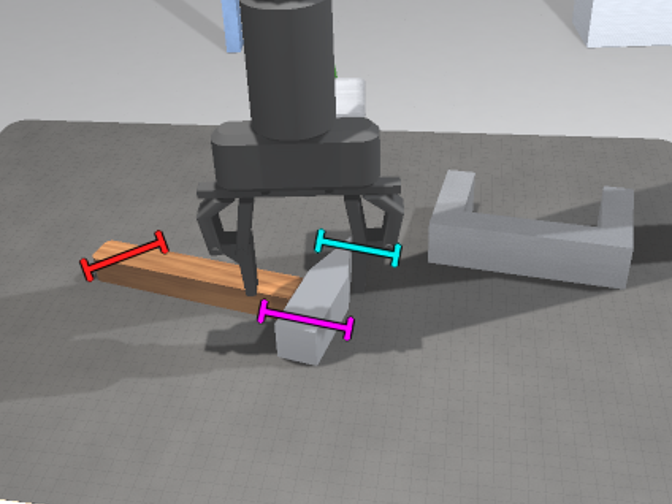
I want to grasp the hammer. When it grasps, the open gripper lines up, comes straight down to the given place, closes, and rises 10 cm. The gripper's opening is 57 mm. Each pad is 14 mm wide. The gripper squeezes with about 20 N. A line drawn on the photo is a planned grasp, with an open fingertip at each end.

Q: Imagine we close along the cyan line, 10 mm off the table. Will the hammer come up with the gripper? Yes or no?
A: No
